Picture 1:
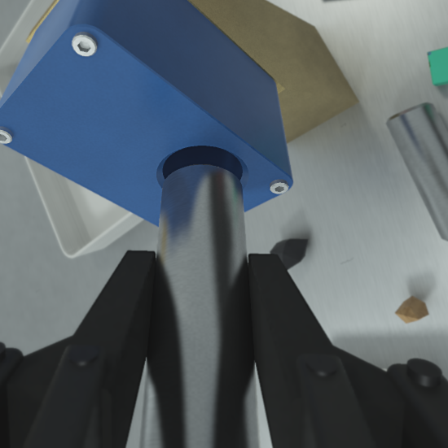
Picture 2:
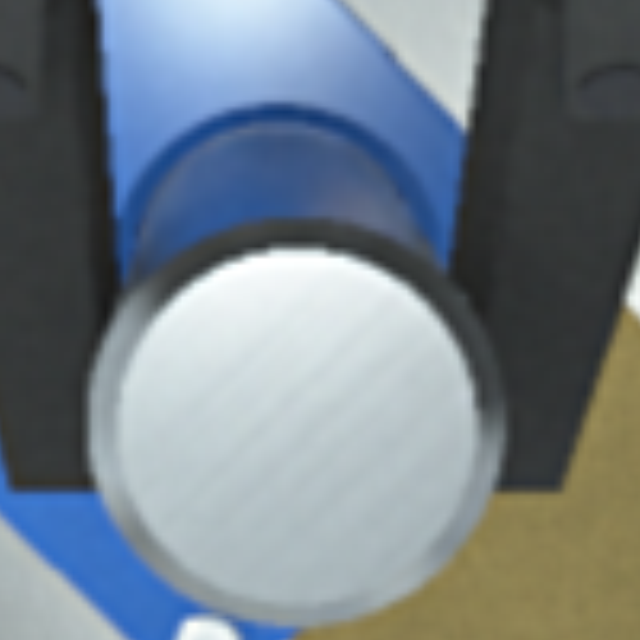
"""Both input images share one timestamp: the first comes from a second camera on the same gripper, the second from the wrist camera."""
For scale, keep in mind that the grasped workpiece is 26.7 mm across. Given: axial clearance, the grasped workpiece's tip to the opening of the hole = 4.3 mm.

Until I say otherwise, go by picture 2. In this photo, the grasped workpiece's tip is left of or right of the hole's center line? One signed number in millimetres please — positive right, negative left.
0.0

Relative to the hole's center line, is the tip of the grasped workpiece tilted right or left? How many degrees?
0°

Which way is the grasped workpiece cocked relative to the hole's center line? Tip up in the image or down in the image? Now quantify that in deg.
0°

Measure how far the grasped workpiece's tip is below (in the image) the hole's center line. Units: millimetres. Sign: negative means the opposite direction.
-0.5
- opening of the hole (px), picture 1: x=202, y=177
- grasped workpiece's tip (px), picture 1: x=202, y=186
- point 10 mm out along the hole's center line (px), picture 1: x=202, y=200
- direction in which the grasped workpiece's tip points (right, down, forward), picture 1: [0.05, -0.74, 0.67]
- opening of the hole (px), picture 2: x=277, y=273
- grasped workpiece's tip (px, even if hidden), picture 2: x=278, y=273
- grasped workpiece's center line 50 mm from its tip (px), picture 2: x=288, y=362
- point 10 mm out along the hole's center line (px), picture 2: x=279, y=288
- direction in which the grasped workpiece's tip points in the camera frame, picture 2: [0.00, -0.25, 0.97]
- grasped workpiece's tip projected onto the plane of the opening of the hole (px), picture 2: x=277, y=268
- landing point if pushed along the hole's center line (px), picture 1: x=202, y=176
